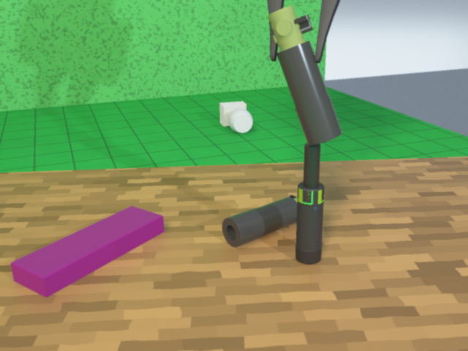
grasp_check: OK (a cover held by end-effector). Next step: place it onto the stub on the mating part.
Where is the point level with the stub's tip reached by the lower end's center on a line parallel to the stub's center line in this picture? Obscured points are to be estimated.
[324, 145]
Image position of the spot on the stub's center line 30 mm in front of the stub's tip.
[314, 94]
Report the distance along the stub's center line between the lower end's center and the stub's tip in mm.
4.4 mm
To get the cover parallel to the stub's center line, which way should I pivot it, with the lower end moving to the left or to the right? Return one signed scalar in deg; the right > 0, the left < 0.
-21
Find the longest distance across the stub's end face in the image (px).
16 px
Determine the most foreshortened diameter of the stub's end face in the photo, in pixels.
5 px
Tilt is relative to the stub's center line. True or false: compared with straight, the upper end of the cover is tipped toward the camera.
False
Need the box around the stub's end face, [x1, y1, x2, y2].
[304, 142, 320, 147]
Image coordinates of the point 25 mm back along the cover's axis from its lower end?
[310, 98]
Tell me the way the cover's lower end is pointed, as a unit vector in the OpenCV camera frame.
[0.36, 0.91, 0.19]
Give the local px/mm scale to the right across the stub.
1.7
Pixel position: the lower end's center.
[325, 138]
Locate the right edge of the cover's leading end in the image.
[342, 132]
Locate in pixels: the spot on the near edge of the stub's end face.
[312, 147]
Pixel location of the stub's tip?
[312, 144]
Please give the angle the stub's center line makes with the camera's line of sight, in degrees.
73°
